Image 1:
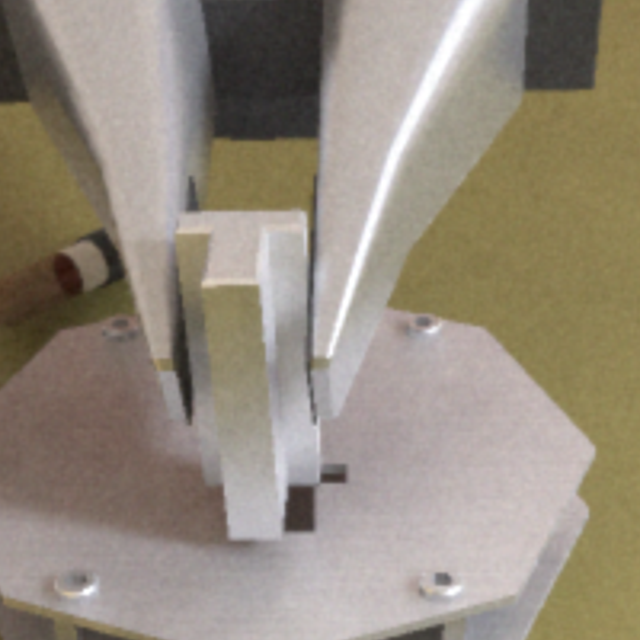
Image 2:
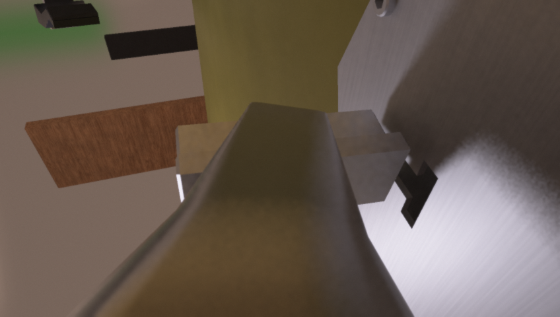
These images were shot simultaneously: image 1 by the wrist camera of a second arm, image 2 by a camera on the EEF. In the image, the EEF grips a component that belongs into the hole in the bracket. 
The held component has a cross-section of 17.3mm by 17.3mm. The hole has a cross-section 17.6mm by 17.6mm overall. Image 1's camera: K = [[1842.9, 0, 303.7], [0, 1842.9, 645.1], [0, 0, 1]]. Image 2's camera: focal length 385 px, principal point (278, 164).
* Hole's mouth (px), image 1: (289, 497)
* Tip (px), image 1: (260, 504)
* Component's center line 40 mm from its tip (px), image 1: (238, 275)
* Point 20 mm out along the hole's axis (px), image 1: (286, 385)
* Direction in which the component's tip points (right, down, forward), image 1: [0.06, 0.71, 0.70]
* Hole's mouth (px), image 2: (402, 175)
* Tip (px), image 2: (383, 147)
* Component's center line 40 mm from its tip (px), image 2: (203, 166)
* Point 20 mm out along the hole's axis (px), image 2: (320, 194)
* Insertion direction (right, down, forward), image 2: [0.96, -0.19, 0.23]
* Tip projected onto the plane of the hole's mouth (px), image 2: (395, 145)
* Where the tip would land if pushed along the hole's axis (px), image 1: (261, 520)
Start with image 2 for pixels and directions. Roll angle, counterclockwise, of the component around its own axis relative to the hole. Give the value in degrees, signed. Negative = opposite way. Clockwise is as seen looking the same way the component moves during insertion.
-3
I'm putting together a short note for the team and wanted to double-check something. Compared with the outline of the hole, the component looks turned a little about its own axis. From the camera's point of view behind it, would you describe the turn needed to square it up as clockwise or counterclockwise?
Counterclockwise
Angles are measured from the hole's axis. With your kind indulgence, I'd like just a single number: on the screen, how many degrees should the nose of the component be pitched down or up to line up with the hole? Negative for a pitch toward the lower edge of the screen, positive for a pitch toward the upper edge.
+5°
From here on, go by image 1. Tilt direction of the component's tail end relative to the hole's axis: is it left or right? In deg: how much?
Left, 3°
